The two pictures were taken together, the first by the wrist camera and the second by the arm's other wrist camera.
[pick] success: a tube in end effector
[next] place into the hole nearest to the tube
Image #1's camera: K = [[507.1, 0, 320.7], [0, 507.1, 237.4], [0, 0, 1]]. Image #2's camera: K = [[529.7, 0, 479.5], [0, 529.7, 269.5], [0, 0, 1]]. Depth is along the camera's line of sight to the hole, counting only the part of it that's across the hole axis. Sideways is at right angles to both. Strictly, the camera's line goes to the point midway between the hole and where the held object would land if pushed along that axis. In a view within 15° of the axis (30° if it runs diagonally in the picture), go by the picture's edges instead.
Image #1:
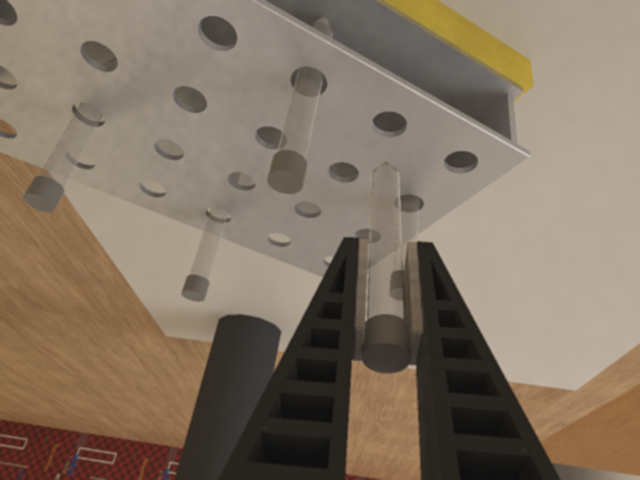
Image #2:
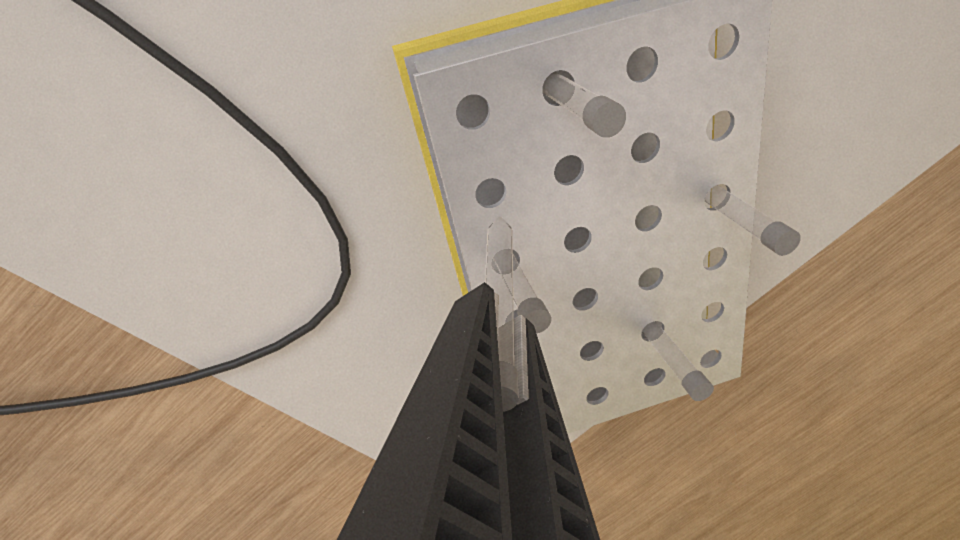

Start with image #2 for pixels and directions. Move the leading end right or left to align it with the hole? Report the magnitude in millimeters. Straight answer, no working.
2 mm right
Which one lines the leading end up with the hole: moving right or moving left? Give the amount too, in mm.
2 mm right
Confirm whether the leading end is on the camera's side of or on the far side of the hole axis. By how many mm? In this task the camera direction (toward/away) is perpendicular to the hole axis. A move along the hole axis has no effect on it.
1 mm to the far side
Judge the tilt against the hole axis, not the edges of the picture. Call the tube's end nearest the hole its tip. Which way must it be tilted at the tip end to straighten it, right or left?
left
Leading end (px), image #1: [385, 163]
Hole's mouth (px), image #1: [389, 124]
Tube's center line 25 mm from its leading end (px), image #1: [385, 209]
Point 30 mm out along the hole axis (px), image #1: [382, 191]
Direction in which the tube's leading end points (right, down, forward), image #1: [0.09, -0.64, 0.76]
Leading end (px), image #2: [500, 218]
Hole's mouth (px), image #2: [490, 193]
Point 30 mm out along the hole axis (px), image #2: [511, 227]
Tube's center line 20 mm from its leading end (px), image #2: [499, 253]
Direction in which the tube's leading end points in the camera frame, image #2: [0.04, -0.64, 0.77]
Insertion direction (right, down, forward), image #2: [-0.22, -0.50, 0.84]
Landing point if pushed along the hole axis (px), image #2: [487, 197]
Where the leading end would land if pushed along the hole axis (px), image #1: [389, 120]
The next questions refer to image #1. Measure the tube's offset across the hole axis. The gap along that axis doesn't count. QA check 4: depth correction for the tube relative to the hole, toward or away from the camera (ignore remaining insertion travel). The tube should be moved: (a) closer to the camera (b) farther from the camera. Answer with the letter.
b
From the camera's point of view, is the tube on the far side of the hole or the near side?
The near side
